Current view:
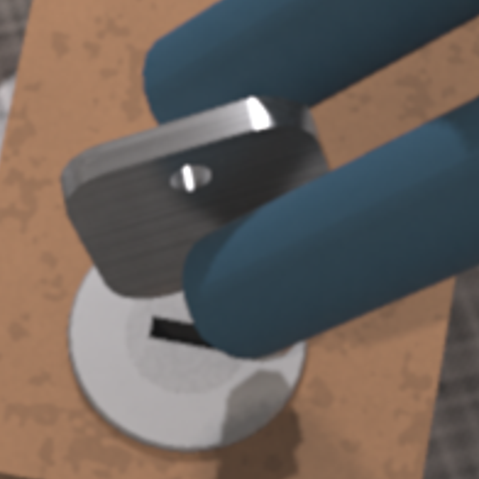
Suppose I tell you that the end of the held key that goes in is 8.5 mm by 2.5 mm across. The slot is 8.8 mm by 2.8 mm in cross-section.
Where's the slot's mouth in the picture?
(187,333)
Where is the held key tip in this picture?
(271,350)
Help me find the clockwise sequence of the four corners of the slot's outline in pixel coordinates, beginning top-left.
(152,315), (227,329), (222,352), (147,338)
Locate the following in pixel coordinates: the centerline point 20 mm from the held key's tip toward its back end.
(234,268)
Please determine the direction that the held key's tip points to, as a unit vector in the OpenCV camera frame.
[0.31, 0.40, 0.86]
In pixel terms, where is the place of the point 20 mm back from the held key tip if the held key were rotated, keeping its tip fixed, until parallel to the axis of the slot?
(290,297)
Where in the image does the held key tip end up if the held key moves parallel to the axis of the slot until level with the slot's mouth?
(269,356)
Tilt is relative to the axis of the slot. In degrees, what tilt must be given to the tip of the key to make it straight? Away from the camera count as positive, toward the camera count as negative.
+6°
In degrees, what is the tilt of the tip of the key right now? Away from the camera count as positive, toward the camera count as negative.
-6°
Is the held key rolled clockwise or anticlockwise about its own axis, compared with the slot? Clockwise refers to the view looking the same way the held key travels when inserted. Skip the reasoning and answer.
anticlockwise
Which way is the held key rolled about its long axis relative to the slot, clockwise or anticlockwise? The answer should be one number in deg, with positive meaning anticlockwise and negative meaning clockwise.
21
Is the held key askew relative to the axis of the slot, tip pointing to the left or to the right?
right
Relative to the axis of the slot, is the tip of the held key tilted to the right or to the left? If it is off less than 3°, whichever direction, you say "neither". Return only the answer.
right
